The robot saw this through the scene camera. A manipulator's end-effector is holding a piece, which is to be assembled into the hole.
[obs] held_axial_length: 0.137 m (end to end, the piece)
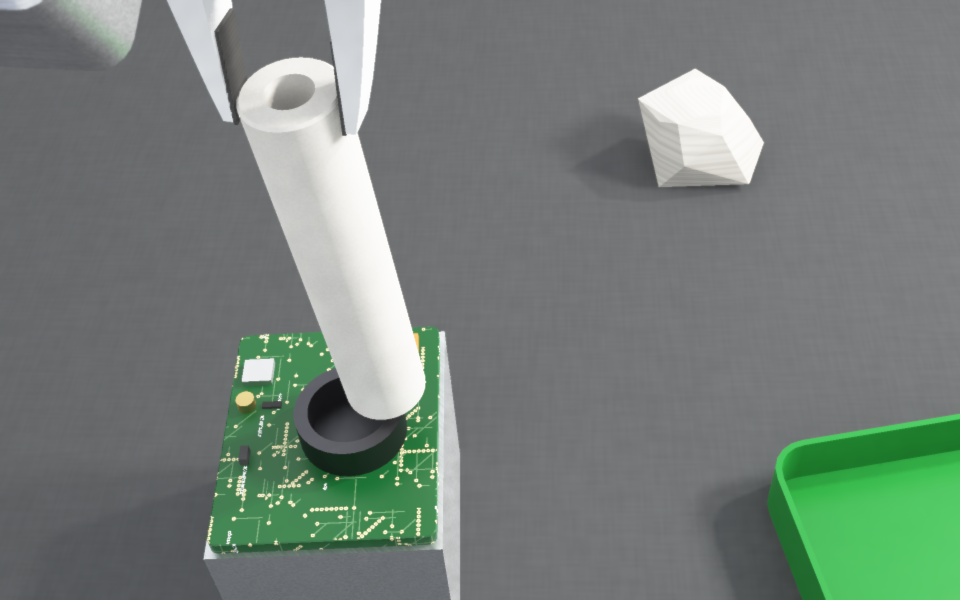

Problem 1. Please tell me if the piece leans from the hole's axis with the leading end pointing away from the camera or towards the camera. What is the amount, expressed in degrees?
3° away
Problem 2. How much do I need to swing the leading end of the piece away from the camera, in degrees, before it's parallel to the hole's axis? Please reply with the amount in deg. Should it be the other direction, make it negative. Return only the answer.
-3
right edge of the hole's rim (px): (388, 398)
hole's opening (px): (348, 408)
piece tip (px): (385, 385)
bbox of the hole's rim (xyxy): [307, 375, 389, 442]
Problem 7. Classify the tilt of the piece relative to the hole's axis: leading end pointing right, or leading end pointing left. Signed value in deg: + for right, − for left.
4
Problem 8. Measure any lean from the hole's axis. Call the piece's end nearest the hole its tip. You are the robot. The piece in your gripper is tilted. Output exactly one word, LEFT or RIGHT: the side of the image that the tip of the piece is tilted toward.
RIGHT
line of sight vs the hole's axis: 38°
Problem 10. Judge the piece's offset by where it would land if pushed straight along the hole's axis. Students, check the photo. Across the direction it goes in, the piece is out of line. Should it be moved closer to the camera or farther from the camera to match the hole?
Closer
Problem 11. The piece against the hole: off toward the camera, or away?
away
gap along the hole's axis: 4.4 mm
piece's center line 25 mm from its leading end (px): (372, 344)
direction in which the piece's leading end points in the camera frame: [0.12, 0.61, 0.78]
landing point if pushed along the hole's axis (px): (387, 393)
